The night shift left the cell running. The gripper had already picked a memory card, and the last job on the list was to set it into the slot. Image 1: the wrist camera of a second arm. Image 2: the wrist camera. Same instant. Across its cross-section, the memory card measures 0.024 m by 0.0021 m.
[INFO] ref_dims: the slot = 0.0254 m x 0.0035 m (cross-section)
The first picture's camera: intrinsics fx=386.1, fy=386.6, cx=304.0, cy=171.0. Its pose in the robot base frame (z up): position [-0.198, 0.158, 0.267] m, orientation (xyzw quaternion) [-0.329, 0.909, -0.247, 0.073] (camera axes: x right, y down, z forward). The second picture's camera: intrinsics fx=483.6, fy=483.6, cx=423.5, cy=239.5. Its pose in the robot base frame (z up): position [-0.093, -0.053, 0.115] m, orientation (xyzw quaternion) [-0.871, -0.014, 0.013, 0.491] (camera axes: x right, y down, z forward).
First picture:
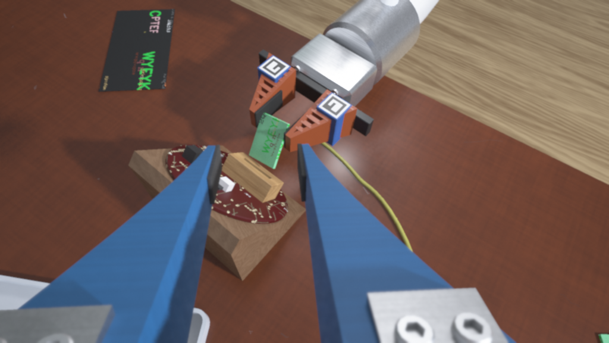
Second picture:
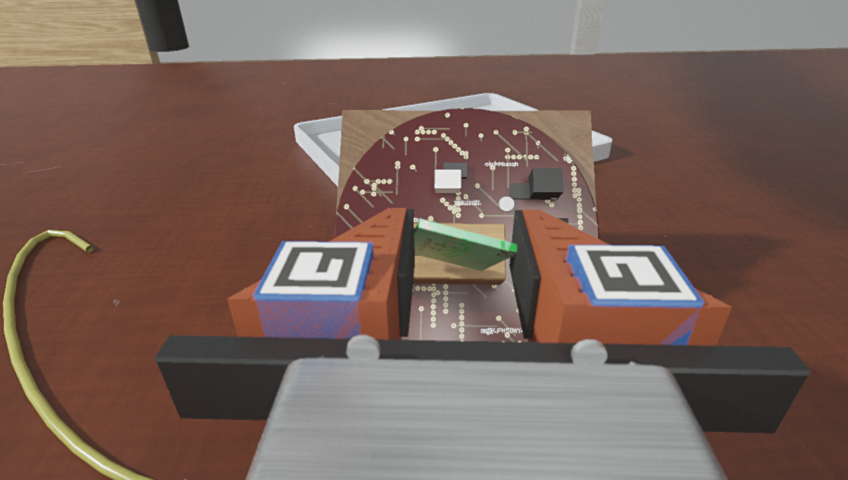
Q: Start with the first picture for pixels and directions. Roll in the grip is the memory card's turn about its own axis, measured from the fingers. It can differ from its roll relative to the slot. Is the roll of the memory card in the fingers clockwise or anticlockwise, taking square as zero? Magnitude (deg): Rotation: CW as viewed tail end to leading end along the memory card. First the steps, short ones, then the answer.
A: Across its leading end, its midline runs from (249,155) to (273,168)
Square in the fingers, that would run from (247,155) to (275,168)
So it's rolled about 12° clockwise
Final answer: clockwise, 12 degrees
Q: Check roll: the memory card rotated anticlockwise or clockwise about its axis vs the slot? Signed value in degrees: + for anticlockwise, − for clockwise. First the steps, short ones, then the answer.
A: Across its leading end, its midline runs from (249,155) to (273,168)
Matched to the slot, that would run from (247,155) to (275,168)
So it's rolled about 12° clockwise
Final answer: -12
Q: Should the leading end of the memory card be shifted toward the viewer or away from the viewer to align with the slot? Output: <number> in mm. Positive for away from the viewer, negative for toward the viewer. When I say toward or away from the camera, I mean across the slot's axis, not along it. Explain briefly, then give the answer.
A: Leading end at (261,161), slot at (256,168)
Gap along the axis ≈ 4.5 mm
Pushed straight in, it lands at (258,167)
Its miss has a component of 1.6 px away from the viewer
Scale that way ≈ 0.51 px/mm
Offset = 1.6 / 0.51 = 3.1 mm
Final answer: -3.1
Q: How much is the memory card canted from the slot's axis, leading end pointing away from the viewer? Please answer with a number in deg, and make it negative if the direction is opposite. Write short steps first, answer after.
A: If it were straight, the memory card would be seen about 70° from end-on
It's seen about 76° from end-on
Its tail end leans 76 - 70 = 6° away from the viewer, so its leading end points toward the viewer
Final answer: -6
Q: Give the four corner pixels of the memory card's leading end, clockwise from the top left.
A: (248,155), (250,155), (274,168), (272,168)
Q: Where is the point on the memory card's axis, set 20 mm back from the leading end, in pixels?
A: (270,134)
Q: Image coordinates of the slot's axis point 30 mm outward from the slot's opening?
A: (276,130)
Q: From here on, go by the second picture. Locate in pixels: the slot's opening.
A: (441,250)
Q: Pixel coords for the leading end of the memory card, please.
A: (442,258)
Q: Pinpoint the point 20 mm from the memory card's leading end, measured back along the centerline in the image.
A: (458,245)
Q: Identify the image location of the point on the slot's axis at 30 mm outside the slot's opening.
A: (441,226)
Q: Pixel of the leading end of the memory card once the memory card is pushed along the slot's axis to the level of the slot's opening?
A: (442,260)
